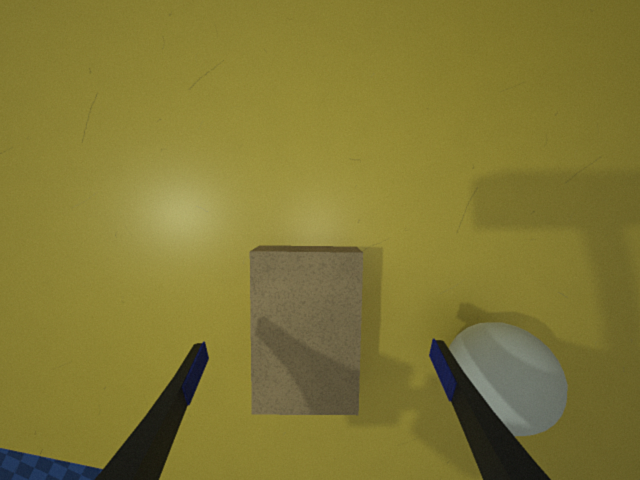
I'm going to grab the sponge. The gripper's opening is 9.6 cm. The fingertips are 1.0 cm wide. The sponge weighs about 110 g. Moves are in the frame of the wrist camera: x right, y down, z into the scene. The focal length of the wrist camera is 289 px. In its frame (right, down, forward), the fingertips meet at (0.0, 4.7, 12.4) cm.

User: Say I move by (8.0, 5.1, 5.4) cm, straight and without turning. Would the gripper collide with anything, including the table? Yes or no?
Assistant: Yes

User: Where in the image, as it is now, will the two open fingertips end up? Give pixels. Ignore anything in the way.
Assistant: (371, 398) and (526, 396)

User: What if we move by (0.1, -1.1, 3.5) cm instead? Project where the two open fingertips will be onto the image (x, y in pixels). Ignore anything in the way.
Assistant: (234, 305) and (408, 303)

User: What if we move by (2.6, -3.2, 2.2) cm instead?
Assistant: (276, 269) and (465, 266)

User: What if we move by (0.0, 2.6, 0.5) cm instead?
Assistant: (211, 404) and (426, 401)

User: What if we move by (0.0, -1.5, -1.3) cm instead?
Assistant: (194, 323) and (442, 319)
